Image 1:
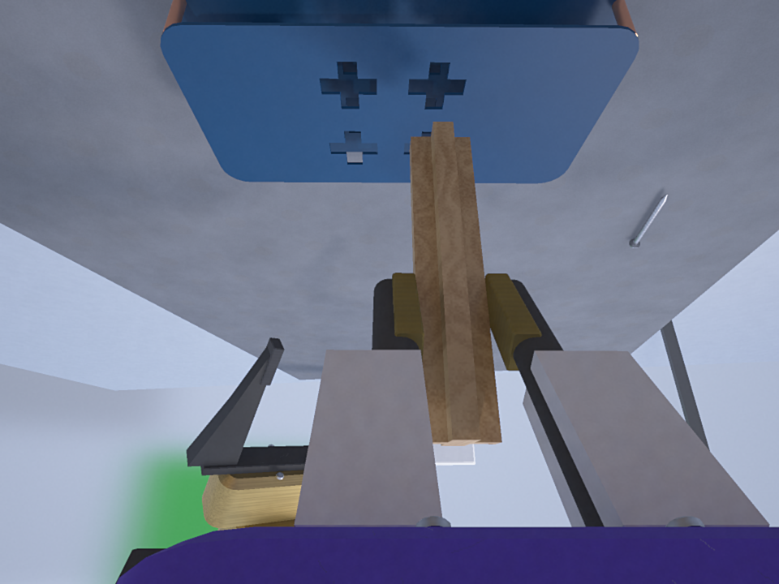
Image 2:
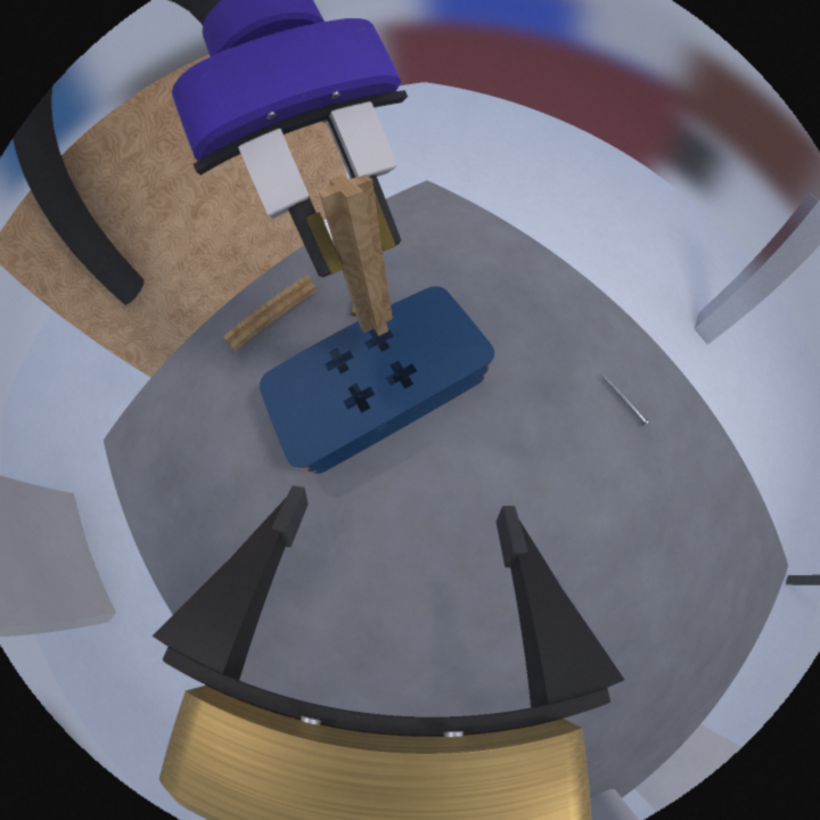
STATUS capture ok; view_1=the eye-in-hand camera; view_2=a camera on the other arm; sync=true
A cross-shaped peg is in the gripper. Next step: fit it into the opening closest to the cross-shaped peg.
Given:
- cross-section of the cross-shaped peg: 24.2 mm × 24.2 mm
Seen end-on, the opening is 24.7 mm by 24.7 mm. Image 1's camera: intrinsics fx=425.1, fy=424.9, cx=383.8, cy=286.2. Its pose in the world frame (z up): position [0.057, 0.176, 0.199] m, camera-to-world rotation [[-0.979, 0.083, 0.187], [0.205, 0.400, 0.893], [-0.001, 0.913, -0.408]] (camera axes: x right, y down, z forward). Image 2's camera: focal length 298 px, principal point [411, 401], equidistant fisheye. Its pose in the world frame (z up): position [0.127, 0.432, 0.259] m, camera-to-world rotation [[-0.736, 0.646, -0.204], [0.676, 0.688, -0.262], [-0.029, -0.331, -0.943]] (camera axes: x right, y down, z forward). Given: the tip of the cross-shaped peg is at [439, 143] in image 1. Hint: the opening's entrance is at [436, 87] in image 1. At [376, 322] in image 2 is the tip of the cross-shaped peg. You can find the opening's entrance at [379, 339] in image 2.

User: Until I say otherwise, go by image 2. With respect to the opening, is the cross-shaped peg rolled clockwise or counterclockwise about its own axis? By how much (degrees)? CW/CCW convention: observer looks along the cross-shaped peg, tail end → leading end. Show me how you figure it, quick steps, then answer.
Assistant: Across its leading end, its midline runs from [361, 329] to [390, 315]
Matched to the opening, that would run from [362, 329] to [390, 315]
So it's rolled about 0°
=> 0 degrees

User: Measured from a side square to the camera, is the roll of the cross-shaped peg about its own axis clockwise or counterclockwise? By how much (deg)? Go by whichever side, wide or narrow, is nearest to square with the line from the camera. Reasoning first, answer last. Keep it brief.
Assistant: Across its leading end, its midline runs from [361, 329] to [390, 315]
Square to the camera, that would run from [360, 326] to [391, 318]
So it's rolled about 16° counterclockwise
=> Counterclockwise, 16 degrees

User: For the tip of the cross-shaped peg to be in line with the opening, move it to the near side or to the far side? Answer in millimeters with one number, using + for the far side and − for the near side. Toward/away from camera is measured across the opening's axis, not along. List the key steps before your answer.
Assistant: Image 2: leading end at [376, 322], opening at [379, 339]
Image 1: leading end at [439, 143], opening at [436, 87]
Let g be the gap along the axis, d the offset away from image 2's camera, and s the offset to the right in image 2
s ≈ 0.7 mm
In image 2 it looks 13.3 mm out along the axis: 0.53 g + 0.85 d = 13.3
In image 1 it looks 21.4 mm out along the axis: 0.66 g - 0.68 d + 0.33 s = 21.4
Solving: g = 29.3 mm, d = -2.6 mm
=> 2.6
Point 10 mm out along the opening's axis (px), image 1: [437, 104]
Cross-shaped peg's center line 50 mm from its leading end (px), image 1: [446, 248]
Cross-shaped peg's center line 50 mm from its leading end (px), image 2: [365, 277]
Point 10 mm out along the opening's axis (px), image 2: [377, 333]
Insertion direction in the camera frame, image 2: [0.03, 0.33, 0.94]
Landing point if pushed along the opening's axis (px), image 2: [380, 341]
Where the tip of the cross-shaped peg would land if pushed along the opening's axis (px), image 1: [435, 92]
